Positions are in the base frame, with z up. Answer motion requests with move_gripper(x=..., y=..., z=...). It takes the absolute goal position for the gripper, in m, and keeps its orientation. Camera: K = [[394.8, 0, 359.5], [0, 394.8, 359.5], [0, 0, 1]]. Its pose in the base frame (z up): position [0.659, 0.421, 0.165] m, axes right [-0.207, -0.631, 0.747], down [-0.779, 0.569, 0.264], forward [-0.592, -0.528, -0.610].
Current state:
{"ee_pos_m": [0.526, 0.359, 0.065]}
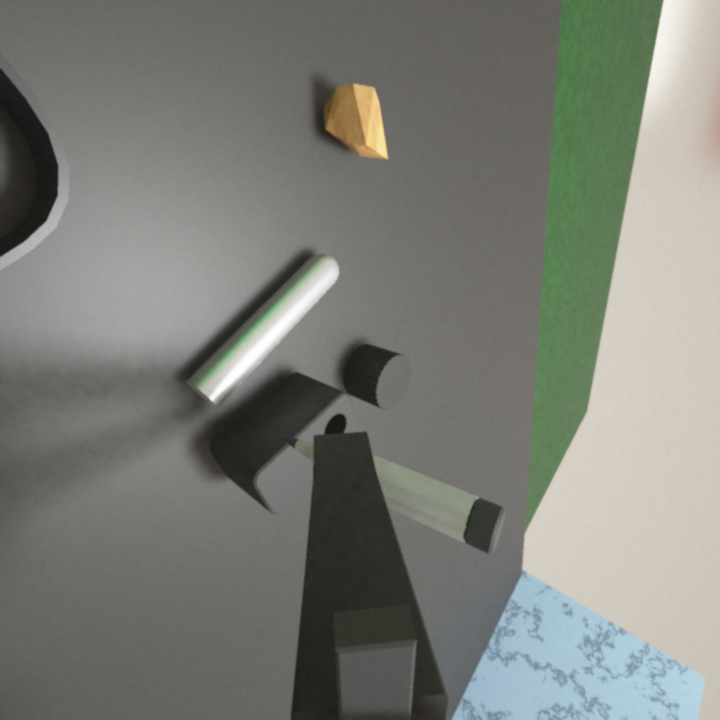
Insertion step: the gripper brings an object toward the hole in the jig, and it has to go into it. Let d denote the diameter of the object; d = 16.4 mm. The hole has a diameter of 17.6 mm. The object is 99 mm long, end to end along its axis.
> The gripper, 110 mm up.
move_gripper(x=0.526, y=0.359, z=0.175)
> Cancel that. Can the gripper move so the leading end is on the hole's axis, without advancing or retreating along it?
move_gripper(x=0.501, y=0.328, z=0.065)
